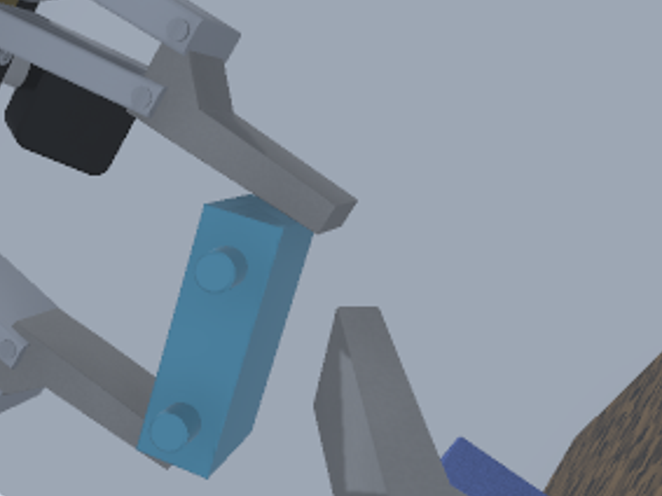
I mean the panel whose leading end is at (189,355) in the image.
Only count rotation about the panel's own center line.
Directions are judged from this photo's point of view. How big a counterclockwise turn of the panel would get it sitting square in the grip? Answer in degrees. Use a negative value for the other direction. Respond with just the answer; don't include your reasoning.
-15

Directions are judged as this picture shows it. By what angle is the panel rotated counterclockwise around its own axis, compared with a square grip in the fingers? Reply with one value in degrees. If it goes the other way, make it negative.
15

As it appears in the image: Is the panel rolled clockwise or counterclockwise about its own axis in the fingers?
Counterclockwise
